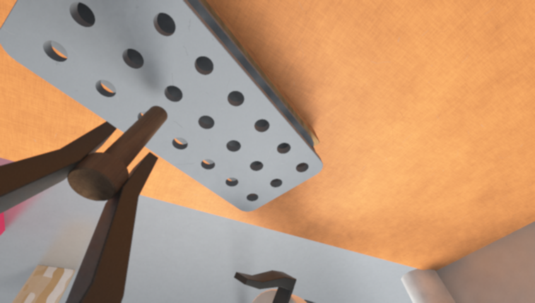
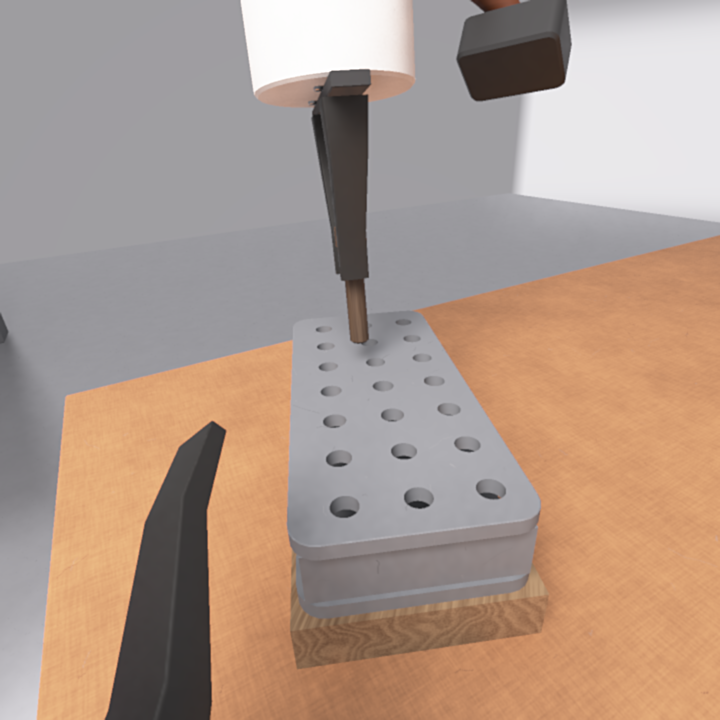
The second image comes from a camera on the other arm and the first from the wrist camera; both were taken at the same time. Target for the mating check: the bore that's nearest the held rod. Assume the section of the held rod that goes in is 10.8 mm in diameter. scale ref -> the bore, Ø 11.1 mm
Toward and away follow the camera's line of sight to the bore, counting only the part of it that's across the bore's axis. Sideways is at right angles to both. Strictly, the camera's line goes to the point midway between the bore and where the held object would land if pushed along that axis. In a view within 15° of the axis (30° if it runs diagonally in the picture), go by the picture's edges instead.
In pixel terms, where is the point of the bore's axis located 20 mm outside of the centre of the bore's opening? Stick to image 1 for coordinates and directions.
(165, 109)
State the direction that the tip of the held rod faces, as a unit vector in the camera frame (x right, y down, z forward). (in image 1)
[0.00, -0.56, 0.83]
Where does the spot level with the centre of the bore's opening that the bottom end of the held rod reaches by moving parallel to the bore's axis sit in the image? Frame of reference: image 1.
(165, 102)
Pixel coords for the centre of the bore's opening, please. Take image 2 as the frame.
(375, 362)
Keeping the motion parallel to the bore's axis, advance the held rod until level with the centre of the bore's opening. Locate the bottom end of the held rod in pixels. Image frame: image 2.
(361, 363)
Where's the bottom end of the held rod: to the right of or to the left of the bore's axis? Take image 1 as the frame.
left
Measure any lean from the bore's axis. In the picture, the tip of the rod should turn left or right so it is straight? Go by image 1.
left
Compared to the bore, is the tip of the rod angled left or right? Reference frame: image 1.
Right.
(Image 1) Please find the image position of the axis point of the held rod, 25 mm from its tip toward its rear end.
(139, 134)
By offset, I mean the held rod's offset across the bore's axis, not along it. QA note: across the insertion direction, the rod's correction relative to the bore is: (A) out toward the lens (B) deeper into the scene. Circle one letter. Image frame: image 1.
A
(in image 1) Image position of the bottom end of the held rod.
(159, 113)
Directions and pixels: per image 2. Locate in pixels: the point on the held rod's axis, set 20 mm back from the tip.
(356, 307)
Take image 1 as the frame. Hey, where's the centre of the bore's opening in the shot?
(173, 93)
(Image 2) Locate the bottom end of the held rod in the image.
(359, 341)
